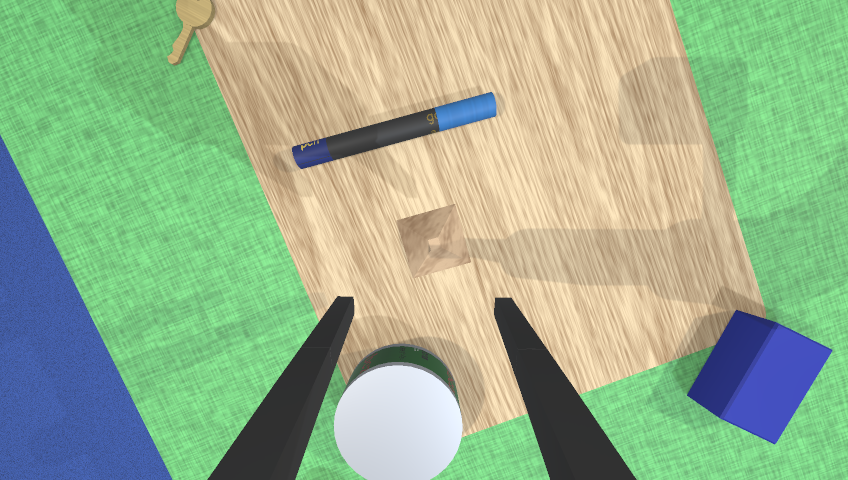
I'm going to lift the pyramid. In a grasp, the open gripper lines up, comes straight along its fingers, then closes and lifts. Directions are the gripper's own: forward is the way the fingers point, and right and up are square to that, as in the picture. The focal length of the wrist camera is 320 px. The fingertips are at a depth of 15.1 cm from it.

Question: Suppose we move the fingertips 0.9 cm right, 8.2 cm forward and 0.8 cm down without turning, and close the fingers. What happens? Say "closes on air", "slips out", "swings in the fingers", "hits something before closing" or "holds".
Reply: slips out

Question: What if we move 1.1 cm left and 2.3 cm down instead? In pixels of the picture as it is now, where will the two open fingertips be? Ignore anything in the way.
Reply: (335, 343) and (469, 345)

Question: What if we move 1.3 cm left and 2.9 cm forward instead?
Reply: (341, 276) and (460, 277)

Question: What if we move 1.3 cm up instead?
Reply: (352, 278) and (496, 279)

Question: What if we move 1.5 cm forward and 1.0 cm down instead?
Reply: (361, 306) and (487, 307)
